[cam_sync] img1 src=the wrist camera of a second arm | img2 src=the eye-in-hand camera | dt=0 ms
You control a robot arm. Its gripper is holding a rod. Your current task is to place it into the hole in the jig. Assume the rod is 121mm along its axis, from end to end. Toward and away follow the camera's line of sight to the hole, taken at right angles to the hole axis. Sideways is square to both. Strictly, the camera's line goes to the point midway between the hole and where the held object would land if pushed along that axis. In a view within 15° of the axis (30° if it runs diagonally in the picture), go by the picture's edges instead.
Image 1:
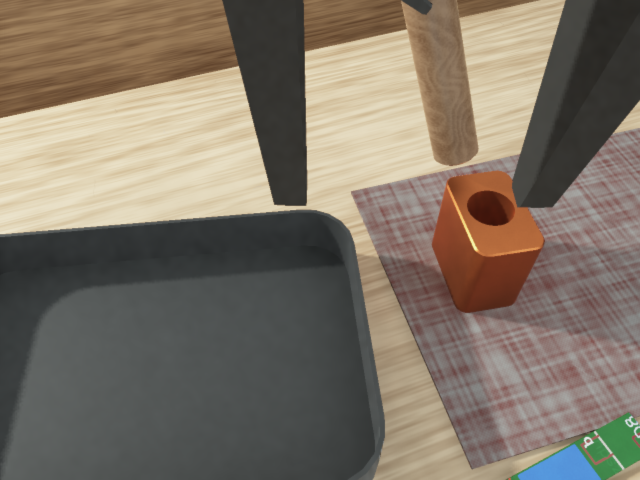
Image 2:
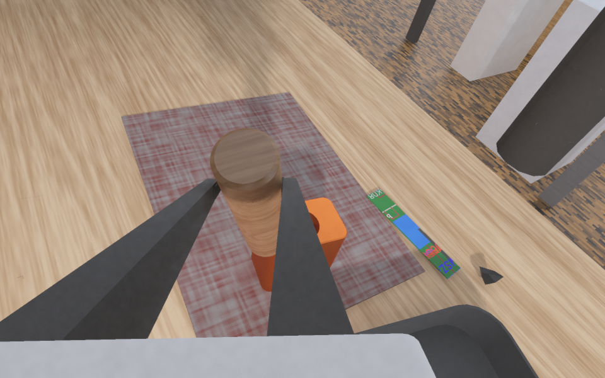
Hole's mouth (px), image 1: [490, 207]
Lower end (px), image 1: [456, 155]
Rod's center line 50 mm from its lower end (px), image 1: [442, 79]
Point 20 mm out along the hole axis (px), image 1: [499, 184]
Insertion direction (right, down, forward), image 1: [0.01, 0.62, 0.79]
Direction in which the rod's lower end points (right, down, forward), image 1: [0.30, 0.75, 0.59]
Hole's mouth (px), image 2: [301, 224]
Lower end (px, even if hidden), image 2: [266, 237]
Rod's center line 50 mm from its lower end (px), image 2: [260, 214]
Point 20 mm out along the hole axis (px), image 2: [307, 208]
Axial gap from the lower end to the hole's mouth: 12.9 mm
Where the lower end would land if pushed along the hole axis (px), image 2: [264, 247]
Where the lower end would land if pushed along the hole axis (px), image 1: [452, 170]

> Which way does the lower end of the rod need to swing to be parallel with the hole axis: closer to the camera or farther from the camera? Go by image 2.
Closer

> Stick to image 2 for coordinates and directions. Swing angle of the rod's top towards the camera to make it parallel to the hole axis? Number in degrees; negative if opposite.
-21

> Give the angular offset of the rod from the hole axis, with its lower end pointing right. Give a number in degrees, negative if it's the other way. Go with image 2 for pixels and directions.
5

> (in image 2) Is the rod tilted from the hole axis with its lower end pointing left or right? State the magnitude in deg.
Right, 5°

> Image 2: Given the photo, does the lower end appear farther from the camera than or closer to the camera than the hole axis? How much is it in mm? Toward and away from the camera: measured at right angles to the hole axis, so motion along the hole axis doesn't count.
Closer, 29.1 mm

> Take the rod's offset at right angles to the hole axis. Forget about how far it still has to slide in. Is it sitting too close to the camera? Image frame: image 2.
Yes

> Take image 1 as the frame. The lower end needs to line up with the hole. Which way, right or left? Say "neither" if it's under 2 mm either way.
Right

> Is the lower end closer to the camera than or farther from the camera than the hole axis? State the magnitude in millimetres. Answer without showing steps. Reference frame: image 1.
Farther, 23.1 mm
